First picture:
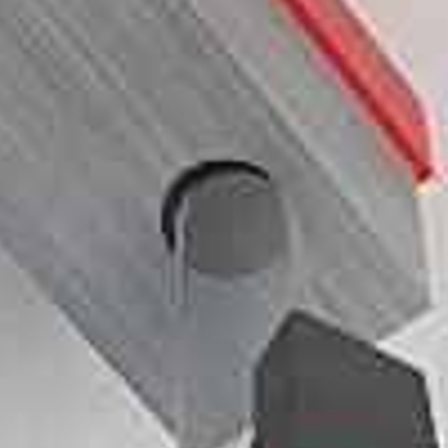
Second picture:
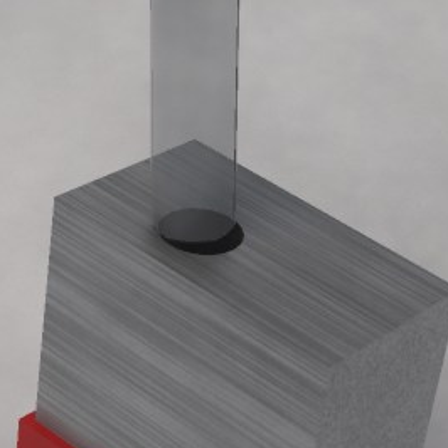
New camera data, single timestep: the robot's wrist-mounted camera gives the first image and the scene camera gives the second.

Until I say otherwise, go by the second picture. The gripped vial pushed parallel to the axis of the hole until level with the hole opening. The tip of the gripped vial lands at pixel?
(192, 229)
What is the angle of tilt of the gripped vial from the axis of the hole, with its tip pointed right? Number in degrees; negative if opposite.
+6.3
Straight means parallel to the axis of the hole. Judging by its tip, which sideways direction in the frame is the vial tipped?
Right
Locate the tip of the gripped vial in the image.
(193, 225)
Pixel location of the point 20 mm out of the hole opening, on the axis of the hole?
(213, 145)
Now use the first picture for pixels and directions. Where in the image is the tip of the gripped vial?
(236, 227)
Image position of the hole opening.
(225, 219)
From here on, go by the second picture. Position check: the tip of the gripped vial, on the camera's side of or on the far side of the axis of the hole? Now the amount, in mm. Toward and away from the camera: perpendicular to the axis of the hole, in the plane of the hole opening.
0 mm
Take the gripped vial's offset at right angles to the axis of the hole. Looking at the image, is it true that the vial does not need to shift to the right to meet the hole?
No
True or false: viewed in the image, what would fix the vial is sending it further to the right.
True
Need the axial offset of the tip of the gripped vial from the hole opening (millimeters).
1 mm
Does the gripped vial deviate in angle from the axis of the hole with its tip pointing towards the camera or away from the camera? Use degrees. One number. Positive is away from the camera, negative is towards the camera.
-2.3
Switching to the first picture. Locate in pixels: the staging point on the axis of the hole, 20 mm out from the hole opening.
(214, 277)
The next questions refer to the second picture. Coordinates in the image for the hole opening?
(201, 231)
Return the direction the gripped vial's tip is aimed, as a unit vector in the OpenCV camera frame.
[-0.06, 0.89, 0.46]
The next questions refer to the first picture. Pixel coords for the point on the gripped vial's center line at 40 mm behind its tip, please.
(251, 376)
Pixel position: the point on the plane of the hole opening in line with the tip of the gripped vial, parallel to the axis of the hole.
(237, 224)
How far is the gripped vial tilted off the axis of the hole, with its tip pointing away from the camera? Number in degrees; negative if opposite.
-2.6
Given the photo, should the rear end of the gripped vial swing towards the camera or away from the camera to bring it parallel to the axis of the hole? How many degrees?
towards, 2.6°
